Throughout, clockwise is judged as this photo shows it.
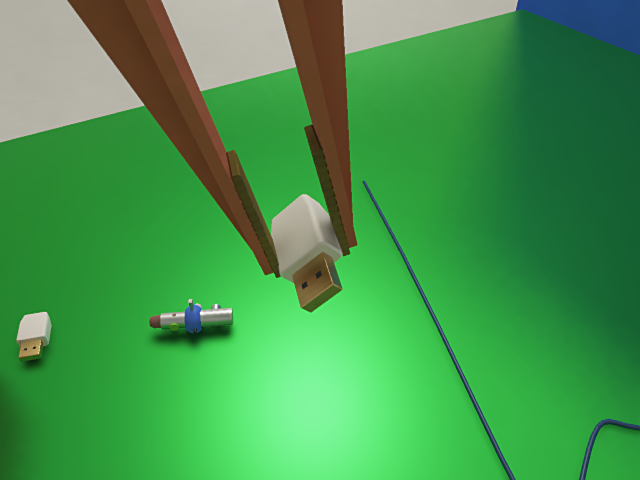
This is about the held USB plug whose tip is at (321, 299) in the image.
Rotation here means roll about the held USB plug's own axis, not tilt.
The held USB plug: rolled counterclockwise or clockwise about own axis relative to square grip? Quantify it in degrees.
29 deg counterclockwise
